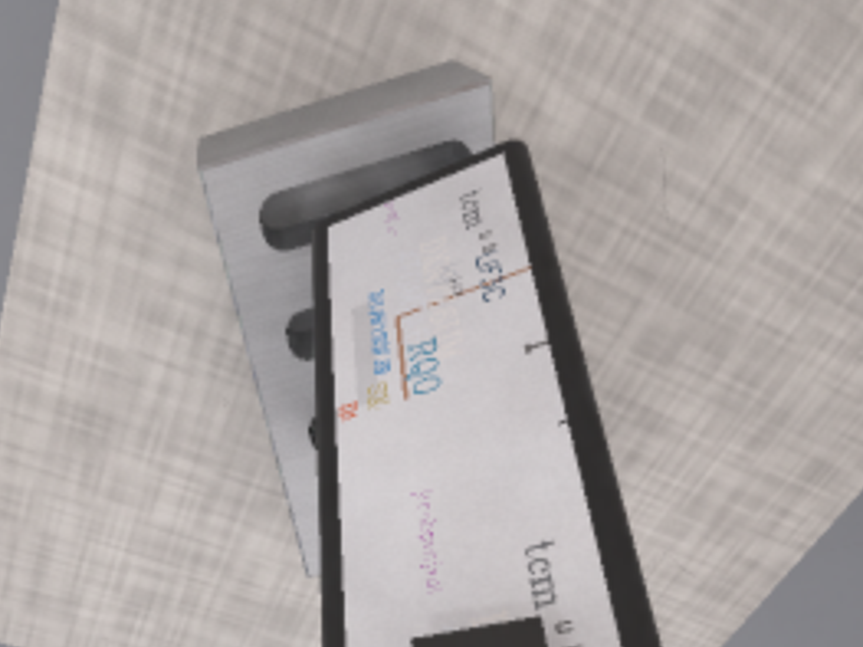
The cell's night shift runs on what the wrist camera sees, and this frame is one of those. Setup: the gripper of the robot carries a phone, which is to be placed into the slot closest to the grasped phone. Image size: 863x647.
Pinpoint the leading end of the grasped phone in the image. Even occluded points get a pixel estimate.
(417, 201)
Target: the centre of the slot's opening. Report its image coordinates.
(365, 197)
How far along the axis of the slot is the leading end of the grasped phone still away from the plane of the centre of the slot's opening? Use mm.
Can't tell exactly from nearly end-on: probably 0 to 23 mm. A side view would help.
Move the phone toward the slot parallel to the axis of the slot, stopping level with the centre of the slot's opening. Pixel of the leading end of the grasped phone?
(403, 185)
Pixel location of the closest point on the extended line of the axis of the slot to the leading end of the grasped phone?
(376, 213)
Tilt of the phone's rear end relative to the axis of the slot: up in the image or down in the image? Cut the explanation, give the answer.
down
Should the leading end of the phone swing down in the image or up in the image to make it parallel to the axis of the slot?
down
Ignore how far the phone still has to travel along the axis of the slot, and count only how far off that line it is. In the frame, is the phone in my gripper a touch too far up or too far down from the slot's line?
up
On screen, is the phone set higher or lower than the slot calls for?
higher
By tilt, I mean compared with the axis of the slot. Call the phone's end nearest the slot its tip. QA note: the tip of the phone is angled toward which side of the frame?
Right
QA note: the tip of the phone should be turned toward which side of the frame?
Left
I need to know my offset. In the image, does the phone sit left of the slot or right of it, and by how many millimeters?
Right of it, 8.6 mm
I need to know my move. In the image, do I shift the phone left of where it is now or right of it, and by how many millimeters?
Left of it, 8.6 mm
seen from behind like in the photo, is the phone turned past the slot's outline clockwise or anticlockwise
anticlockwise
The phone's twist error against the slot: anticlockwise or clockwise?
The twist error is anticlockwise.
